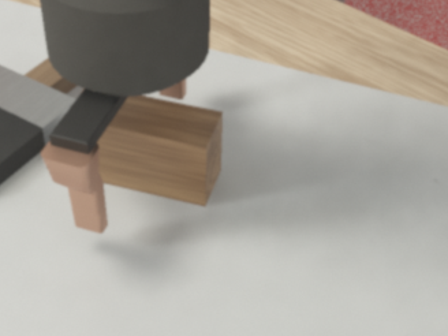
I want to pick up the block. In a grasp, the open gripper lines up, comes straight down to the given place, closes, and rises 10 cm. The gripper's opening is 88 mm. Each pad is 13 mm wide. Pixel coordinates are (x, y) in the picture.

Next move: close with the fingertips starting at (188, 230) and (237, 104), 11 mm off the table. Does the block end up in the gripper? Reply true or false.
true
